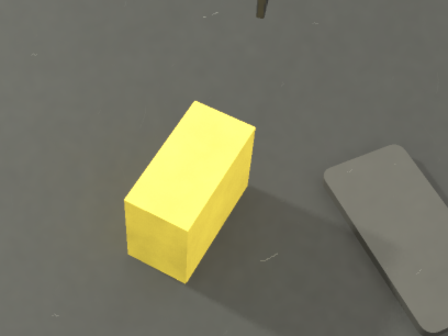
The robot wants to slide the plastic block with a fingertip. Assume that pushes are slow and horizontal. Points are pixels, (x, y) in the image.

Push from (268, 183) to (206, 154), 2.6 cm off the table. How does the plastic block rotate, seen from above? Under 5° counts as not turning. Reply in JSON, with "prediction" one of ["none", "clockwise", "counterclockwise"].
{"prediction": "counterclockwise"}
